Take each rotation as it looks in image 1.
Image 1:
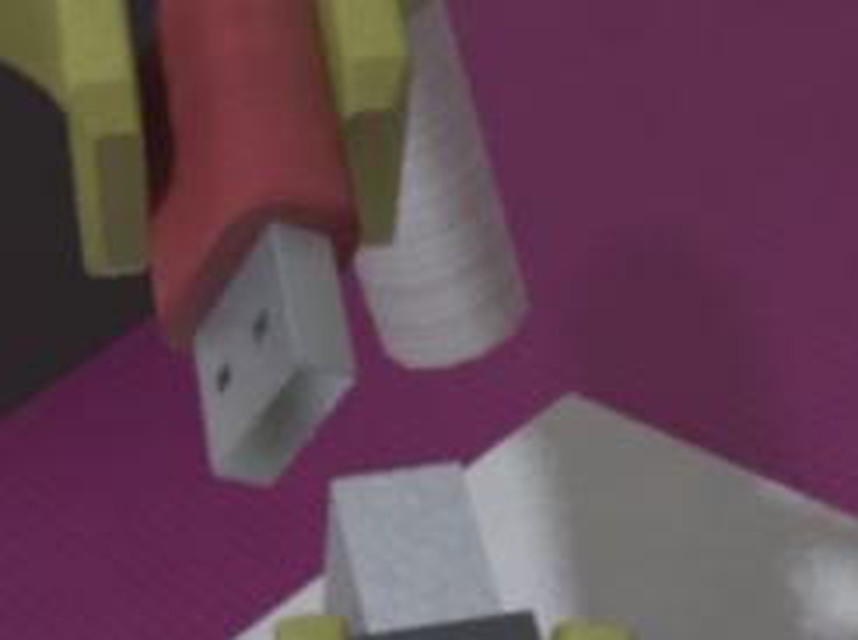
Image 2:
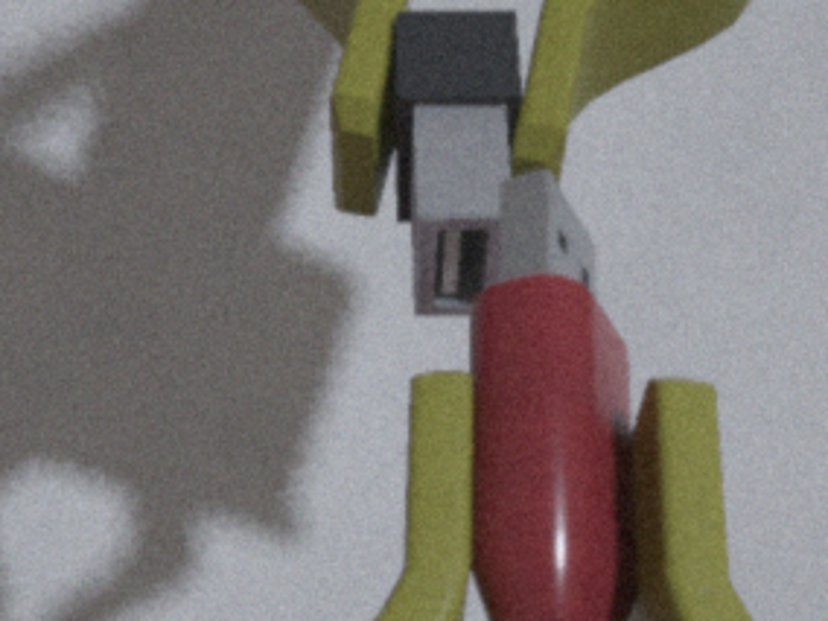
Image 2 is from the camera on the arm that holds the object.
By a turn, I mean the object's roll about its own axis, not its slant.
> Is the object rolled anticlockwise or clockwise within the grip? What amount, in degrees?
27° clockwise
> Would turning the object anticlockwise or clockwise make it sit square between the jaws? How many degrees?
27° anticlockwise
